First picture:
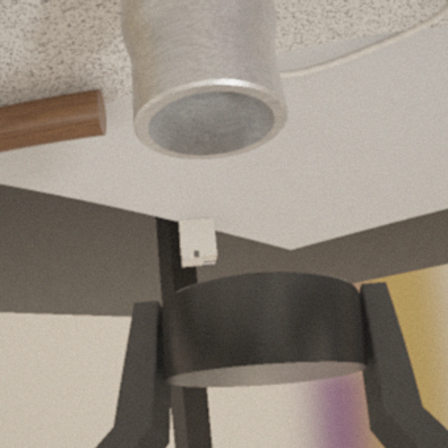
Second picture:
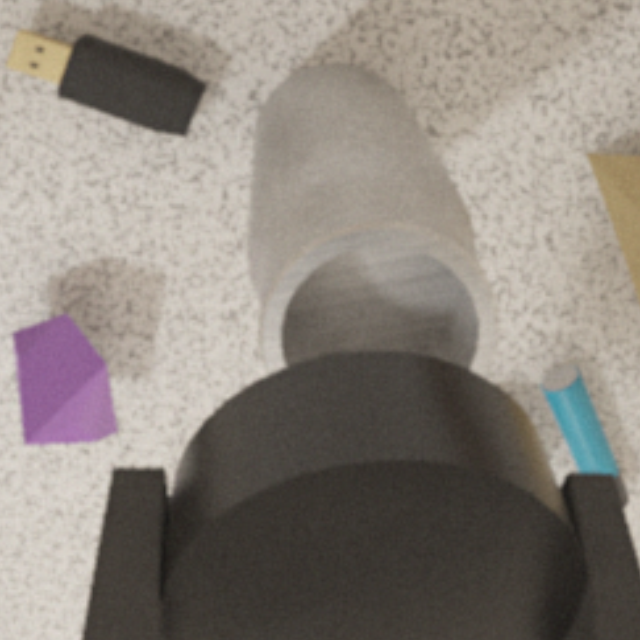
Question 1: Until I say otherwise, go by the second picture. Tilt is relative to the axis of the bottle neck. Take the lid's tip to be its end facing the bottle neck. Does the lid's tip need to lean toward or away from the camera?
It needs to lean away from the camera.
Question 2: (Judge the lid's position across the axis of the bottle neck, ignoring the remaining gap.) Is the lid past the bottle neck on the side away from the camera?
No
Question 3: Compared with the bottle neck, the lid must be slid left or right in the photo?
Right
